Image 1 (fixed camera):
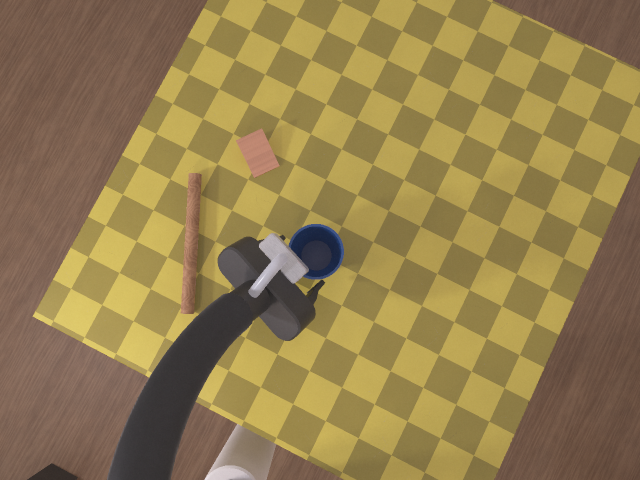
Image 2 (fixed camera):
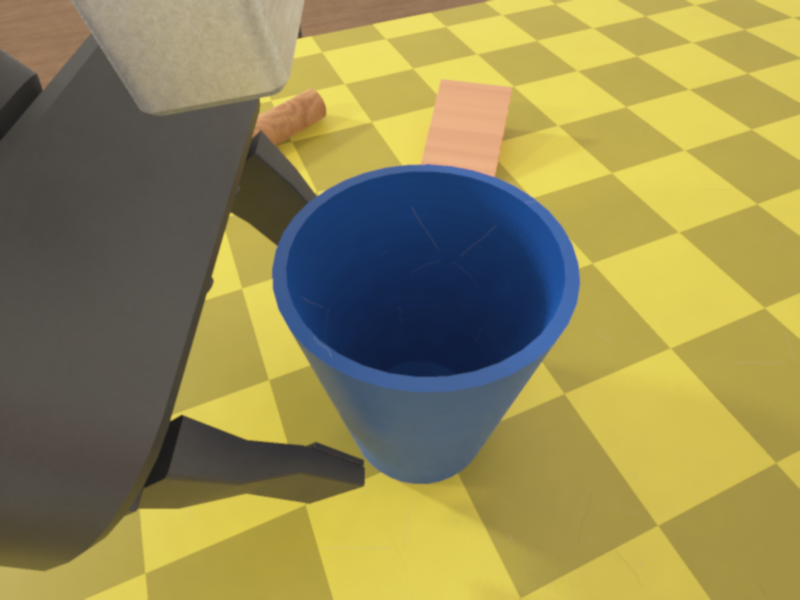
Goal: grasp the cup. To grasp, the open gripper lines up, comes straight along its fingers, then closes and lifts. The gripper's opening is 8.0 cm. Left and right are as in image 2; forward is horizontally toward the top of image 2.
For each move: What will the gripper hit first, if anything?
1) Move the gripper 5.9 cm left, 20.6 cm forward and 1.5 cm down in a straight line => The cup
